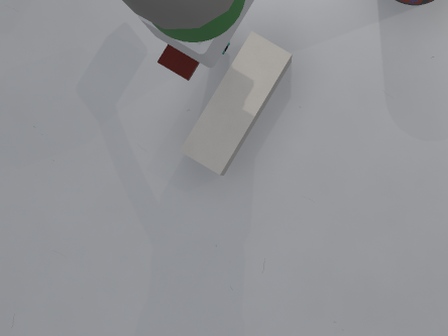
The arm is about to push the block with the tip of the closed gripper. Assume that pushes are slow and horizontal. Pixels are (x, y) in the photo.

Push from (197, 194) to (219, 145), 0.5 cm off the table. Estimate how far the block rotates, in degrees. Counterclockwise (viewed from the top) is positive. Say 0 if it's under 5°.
0
